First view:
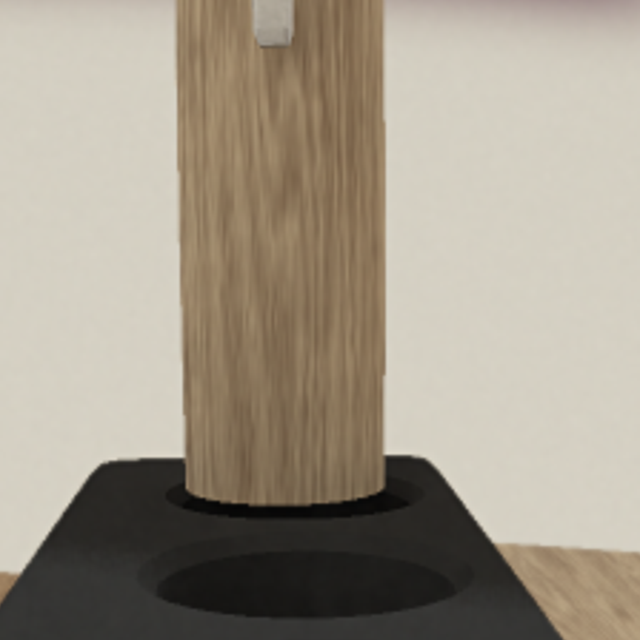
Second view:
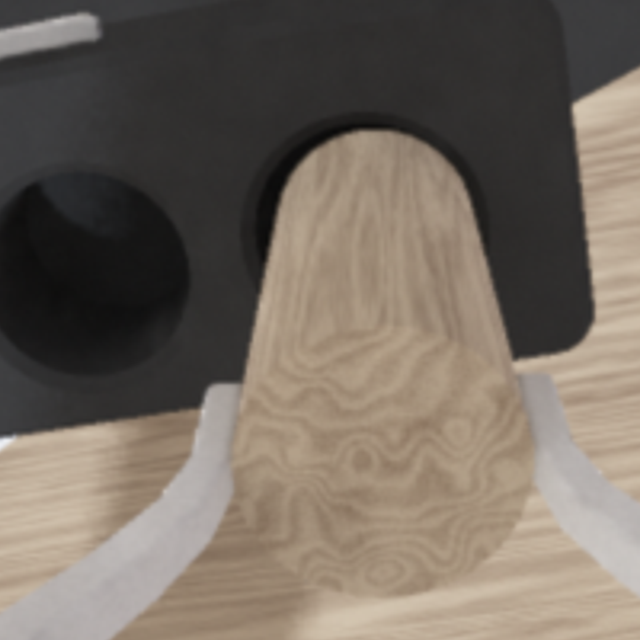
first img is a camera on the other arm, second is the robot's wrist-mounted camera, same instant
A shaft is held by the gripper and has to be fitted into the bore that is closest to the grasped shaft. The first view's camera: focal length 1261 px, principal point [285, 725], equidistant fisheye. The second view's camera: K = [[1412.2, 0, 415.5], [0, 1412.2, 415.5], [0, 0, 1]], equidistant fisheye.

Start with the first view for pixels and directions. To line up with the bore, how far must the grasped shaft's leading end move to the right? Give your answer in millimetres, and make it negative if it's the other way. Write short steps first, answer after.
Tip at [284, 484], bore at [294, 491]
Gap along the axis ≈ 0.7 mm
Pushed straight in, it lands at [285, 489]
Its miss has a component of 9.8 px to the left
Scale that way ≈ 7.06 px/mm
Offset = 9.8 / 7.06 = 1.4 mm
So: 1.4

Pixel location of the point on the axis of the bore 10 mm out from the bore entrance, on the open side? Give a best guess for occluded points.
[294, 422]

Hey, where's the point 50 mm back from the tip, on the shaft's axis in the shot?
[281, 133]

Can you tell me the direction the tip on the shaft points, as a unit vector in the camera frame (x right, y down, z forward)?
[0.01, 0.93, 0.38]

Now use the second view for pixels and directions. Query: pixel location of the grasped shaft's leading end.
[375, 225]

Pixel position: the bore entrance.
[365, 234]

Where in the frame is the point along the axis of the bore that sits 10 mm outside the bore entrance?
[365, 254]

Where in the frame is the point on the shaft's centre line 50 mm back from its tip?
[379, 350]

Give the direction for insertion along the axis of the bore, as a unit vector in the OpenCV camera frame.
[-0.04, -0.41, 0.91]

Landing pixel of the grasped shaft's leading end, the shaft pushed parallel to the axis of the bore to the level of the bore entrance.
[375, 223]
